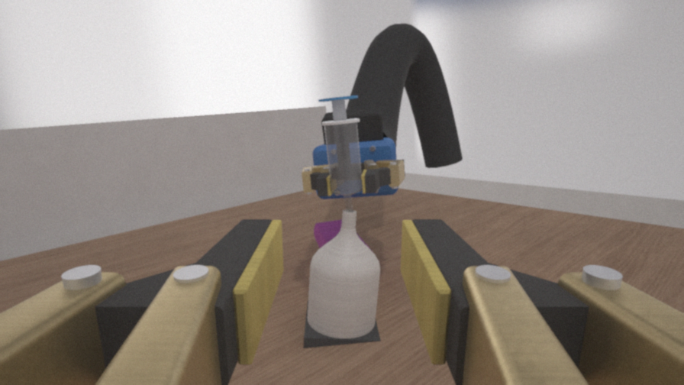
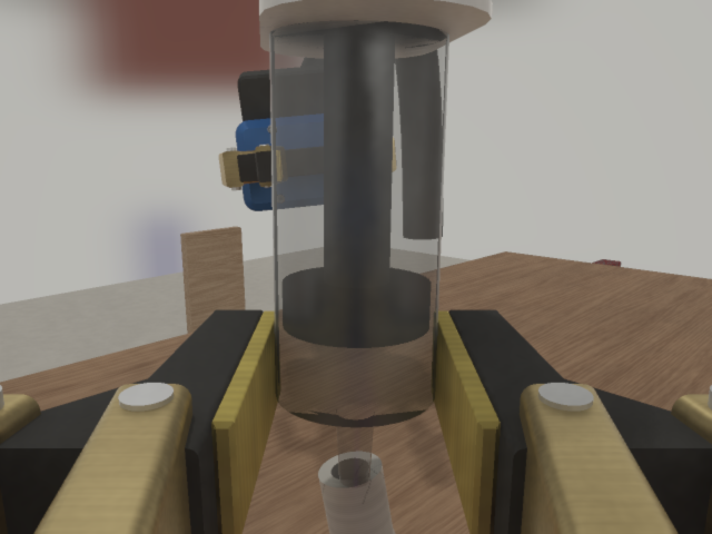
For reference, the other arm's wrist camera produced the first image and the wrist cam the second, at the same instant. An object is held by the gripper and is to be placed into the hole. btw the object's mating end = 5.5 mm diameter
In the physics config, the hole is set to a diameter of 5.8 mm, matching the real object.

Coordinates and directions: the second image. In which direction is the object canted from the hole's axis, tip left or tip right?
Left
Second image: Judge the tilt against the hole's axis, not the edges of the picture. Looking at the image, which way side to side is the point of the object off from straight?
Left
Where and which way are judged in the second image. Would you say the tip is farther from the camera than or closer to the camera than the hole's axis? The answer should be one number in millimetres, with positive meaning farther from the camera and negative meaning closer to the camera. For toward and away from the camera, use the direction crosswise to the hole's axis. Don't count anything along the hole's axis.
-3.8
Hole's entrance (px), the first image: (349, 211)
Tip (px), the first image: (349, 209)
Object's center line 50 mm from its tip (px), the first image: (341, 137)
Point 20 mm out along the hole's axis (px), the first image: (351, 183)
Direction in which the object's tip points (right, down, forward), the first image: [0.10, 0.97, 0.21]
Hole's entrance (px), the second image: (350, 468)
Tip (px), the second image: (354, 479)
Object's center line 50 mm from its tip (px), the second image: (358, 120)
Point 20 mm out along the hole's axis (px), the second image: (326, 343)
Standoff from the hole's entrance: 0.5 mm
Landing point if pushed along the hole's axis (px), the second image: (354, 482)
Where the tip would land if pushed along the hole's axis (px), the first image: (349, 209)
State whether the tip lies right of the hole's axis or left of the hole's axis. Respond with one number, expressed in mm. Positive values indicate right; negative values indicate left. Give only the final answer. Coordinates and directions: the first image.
-0.5
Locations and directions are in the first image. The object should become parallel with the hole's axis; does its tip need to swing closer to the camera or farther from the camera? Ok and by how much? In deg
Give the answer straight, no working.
0°
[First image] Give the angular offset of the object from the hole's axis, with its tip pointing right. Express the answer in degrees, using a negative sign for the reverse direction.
10
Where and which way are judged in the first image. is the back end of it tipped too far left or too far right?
left
